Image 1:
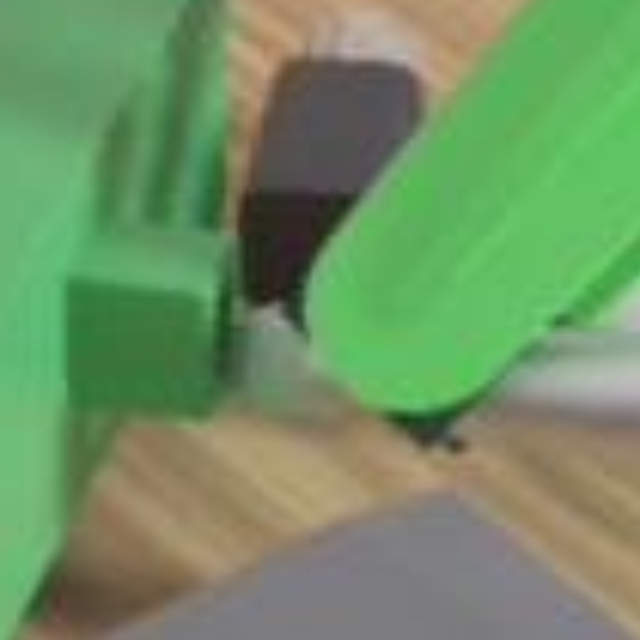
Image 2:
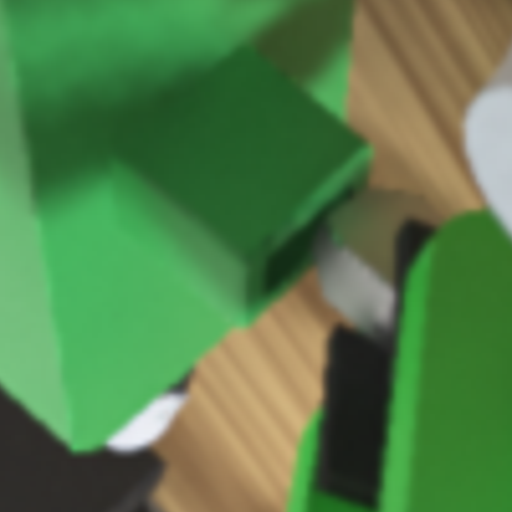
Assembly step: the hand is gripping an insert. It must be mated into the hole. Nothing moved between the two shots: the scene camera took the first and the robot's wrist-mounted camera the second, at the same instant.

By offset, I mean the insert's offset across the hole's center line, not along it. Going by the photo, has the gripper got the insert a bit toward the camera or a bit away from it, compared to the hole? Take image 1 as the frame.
A bit away from the camera, 1.9 mm.

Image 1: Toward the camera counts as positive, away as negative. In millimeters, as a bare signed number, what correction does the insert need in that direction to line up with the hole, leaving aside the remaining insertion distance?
1.9

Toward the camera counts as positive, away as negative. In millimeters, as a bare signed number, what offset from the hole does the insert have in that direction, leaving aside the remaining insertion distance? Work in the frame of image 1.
-1.9

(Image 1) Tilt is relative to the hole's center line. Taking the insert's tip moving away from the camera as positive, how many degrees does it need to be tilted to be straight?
-2°

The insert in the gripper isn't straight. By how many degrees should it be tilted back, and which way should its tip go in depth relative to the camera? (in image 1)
2°, tip toward the camera

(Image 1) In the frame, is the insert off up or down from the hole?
down

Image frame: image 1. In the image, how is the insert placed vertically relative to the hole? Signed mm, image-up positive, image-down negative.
-2.1 mm

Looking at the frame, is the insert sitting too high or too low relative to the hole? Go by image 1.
Too low
